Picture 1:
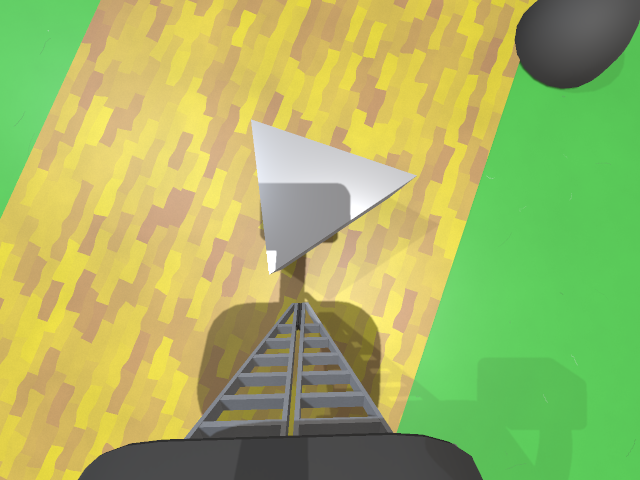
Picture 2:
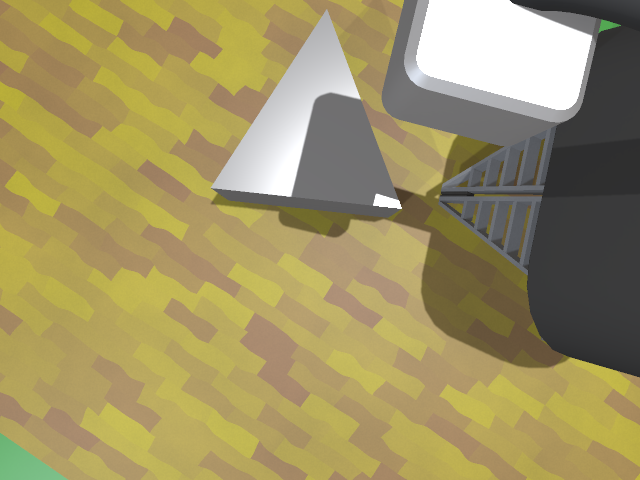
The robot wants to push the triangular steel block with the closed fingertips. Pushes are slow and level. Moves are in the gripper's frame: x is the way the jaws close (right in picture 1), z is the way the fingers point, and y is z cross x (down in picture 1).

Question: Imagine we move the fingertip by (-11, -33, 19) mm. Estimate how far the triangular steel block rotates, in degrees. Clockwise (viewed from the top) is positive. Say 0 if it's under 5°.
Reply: 18

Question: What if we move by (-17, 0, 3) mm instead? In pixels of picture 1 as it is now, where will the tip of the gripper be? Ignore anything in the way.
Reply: (271, 302)

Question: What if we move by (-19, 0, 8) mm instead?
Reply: (269, 297)
